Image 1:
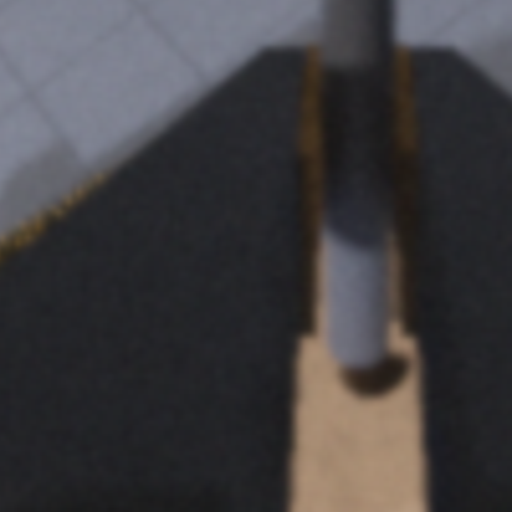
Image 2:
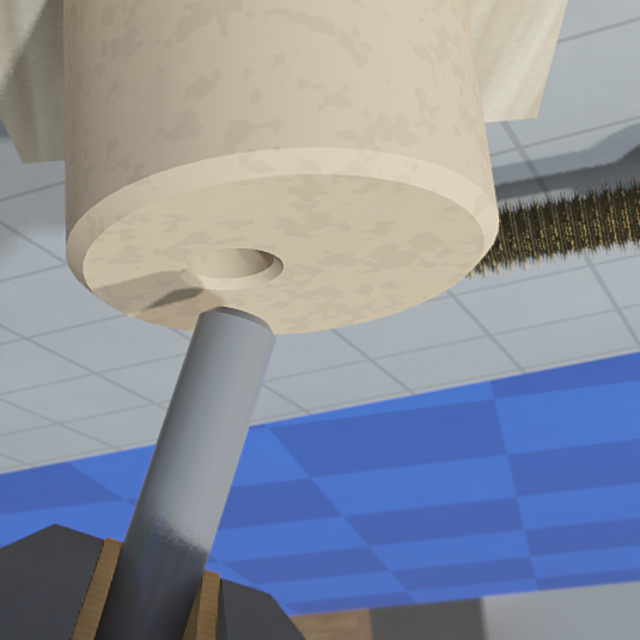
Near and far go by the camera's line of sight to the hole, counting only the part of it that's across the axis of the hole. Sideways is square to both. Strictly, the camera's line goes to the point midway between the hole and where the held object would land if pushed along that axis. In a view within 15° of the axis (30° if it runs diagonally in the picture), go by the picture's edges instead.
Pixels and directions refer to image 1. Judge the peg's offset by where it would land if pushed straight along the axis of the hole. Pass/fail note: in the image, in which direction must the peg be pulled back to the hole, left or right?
Right
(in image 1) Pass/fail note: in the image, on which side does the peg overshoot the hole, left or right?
Left
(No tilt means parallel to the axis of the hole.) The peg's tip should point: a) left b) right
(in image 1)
b
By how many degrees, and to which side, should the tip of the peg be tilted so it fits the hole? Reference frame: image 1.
21° to the right
